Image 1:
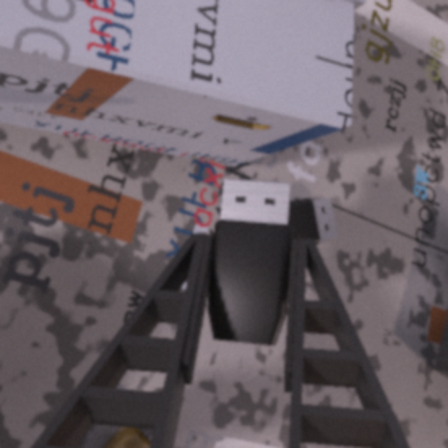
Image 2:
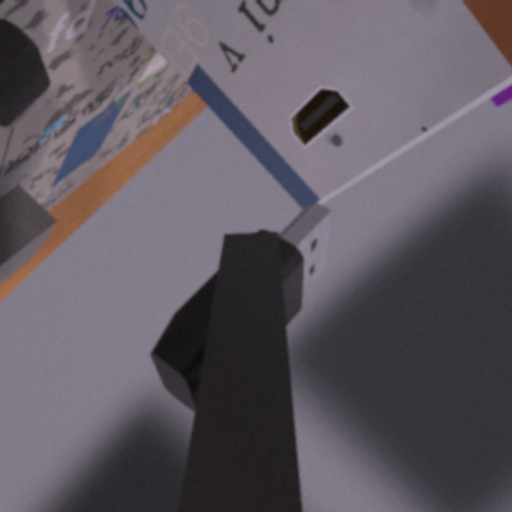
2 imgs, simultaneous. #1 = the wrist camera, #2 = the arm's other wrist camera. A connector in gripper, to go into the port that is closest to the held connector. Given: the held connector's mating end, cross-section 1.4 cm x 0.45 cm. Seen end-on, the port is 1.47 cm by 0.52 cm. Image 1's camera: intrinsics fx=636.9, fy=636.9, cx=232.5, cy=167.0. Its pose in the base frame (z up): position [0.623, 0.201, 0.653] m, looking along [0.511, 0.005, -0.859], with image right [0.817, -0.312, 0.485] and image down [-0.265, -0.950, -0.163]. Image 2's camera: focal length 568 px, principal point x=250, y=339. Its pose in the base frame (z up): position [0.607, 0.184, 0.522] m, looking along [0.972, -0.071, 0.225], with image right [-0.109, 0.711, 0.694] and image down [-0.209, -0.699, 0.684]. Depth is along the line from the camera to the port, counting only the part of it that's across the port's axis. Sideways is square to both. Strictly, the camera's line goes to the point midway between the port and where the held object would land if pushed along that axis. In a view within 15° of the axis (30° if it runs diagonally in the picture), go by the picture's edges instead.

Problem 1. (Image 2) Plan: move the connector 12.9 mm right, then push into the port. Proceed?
Not yet. That move goes the wrong way. Swing the connector's back end 2.7° right, pivoting on its tip. Turn it 34.8° clockwise, as seen from its back end. Move the connector 12.9 mm left. Then push it straight in.
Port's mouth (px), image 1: x=240, y=123
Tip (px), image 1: x=257, y=182
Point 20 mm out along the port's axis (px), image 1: x=235, y=205
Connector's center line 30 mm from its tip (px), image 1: x=246, y=325
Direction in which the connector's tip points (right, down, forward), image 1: [0.09, -0.98, 0.18]
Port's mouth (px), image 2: x=316, y=115
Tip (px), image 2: x=317, y=233
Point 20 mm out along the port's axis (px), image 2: x=243, y=191
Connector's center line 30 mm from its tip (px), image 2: x=190, y=367
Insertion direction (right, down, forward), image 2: [0.60, -0.72, 0.35]
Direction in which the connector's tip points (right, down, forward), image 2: [0.63, -0.69, 0.36]
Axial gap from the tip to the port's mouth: 16.7 mm
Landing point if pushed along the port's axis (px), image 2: x=372, y=168
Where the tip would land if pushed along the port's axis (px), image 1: x=261, y=108

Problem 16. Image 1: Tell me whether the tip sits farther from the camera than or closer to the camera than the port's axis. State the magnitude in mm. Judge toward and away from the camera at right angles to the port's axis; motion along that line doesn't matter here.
Closer, 12.1 mm

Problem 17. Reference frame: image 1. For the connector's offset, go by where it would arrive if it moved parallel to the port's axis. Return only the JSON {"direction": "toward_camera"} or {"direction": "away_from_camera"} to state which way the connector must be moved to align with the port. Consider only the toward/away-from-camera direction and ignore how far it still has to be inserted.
{"direction": "away_from_camera"}
